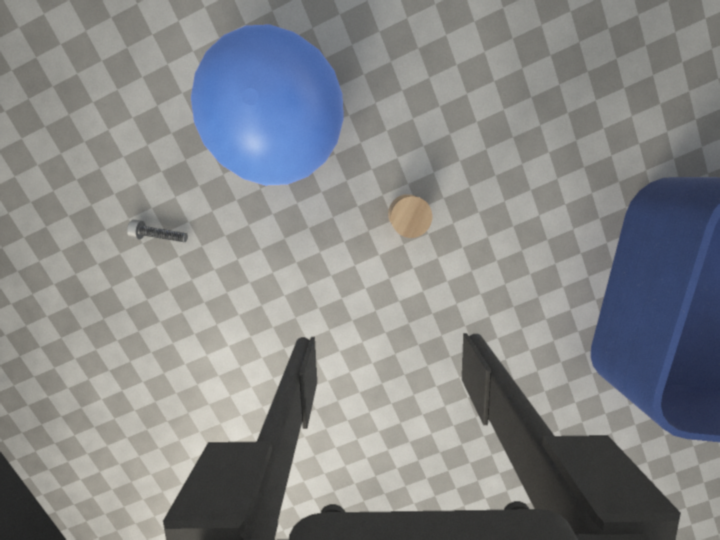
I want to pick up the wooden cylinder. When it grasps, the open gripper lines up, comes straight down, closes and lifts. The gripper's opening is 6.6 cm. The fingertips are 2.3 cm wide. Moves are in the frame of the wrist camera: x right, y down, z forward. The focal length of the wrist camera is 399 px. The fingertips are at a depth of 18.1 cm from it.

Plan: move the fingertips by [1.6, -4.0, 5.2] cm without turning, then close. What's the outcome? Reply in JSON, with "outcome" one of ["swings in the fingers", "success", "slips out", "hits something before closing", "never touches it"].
{"outcome": "never touches it"}

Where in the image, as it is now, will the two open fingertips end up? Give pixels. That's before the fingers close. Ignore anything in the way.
[354, 270] and [467, 267]
